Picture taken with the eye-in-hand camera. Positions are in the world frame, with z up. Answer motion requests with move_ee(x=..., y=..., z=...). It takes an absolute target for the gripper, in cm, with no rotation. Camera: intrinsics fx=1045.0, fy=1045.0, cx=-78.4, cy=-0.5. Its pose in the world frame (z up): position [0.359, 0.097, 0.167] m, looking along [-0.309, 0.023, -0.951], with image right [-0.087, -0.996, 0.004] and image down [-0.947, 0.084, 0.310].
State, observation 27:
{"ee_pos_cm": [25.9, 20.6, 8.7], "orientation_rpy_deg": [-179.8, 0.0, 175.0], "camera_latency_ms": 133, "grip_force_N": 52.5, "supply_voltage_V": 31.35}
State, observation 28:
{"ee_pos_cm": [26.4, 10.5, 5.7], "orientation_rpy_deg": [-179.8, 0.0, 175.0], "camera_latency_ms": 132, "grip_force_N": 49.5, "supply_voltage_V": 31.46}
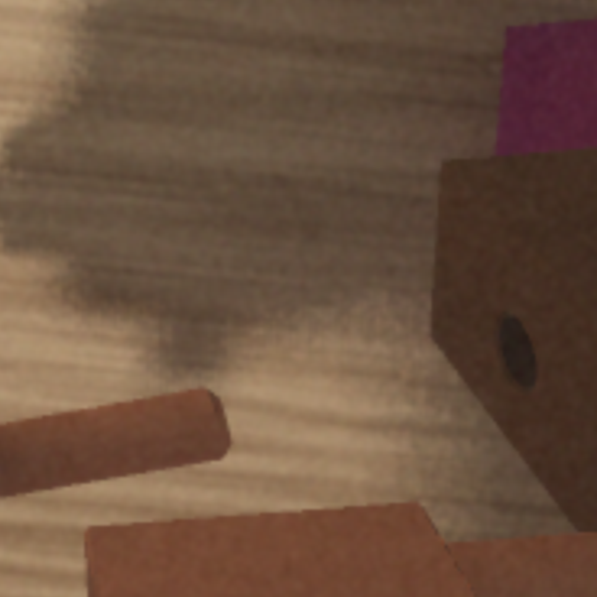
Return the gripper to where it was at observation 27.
move_ee(x=25.9, y=20.6, z=8.7)
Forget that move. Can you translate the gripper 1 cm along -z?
move_ee(x=26.4, y=10.5, z=4.7)
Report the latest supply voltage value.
31.46 V
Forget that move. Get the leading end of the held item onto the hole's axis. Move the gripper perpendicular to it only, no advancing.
move_ee(x=26.8, y=10.5, z=5.4)
